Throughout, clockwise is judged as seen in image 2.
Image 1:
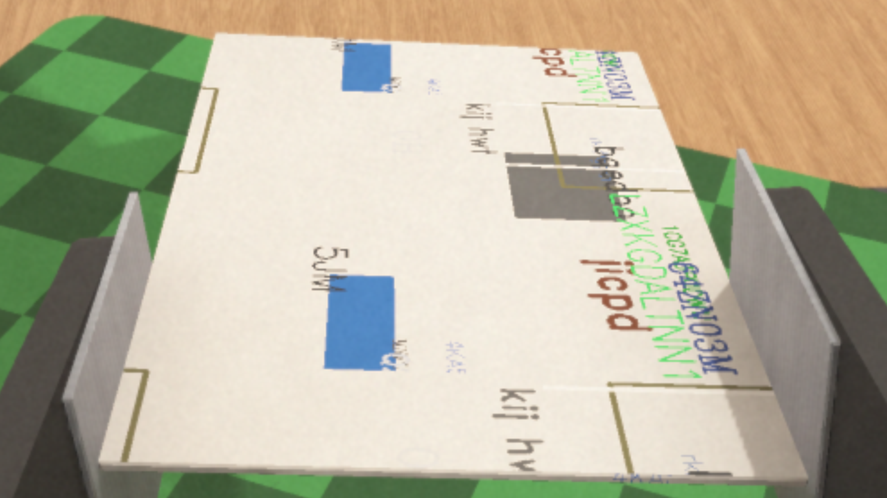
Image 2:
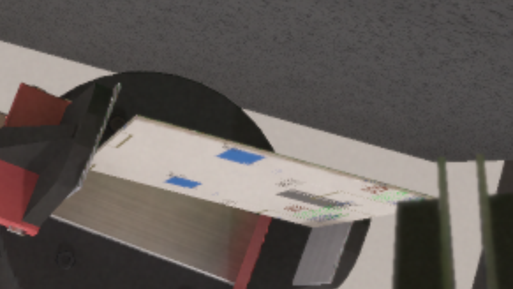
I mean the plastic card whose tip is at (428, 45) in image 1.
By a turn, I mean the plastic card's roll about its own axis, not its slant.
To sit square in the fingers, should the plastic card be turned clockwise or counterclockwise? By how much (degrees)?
7 deg clockwise

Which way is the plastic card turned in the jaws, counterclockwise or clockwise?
counterclockwise
